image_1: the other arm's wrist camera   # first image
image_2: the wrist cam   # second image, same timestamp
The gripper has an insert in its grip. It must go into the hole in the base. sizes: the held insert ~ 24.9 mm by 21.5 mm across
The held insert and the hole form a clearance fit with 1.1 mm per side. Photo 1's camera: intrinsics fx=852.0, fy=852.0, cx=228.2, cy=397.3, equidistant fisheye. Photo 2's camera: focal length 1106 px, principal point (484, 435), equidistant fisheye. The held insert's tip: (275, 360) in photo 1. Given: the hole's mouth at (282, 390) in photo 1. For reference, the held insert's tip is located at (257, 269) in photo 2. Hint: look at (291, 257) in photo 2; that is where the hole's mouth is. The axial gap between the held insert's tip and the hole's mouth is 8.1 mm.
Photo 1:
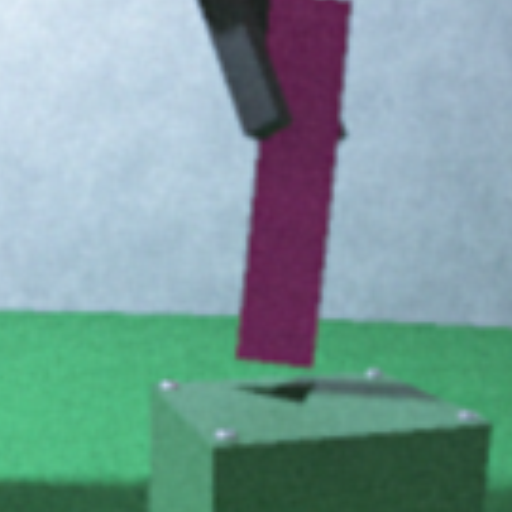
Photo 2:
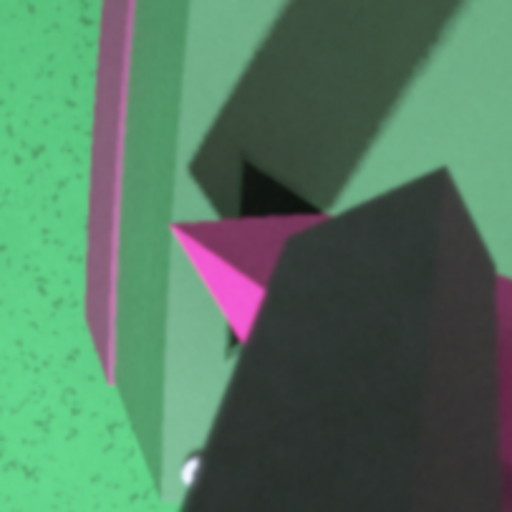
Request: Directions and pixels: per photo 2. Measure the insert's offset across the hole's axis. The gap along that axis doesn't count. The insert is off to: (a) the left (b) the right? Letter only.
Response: a

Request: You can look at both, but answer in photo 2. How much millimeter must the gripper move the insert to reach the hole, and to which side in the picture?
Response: 7 mm to the right

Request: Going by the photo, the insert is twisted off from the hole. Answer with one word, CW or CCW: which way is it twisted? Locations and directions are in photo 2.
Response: CCW

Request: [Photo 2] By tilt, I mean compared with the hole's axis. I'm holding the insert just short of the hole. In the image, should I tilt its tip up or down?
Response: Up

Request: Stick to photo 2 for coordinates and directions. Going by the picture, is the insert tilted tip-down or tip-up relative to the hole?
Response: tip-down

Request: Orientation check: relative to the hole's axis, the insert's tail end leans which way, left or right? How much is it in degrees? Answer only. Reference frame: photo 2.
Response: 1° right

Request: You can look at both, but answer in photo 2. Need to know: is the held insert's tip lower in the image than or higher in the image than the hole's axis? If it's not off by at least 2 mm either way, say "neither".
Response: neither

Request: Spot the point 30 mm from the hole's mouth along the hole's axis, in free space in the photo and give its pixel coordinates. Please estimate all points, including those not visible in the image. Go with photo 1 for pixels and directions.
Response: (285, 295)

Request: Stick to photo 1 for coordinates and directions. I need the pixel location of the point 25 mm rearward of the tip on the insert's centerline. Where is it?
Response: (284, 283)

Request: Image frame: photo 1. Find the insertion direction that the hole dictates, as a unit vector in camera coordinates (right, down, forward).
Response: [-0.02, 0.97, 0.24]

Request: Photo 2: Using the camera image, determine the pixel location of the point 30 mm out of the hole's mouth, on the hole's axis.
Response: (357, 315)

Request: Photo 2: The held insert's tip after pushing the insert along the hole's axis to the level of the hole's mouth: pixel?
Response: (244, 255)

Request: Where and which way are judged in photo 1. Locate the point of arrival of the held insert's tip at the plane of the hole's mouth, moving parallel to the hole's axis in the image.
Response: (274, 385)

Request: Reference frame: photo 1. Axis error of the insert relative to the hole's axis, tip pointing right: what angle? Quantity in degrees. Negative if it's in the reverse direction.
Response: -4
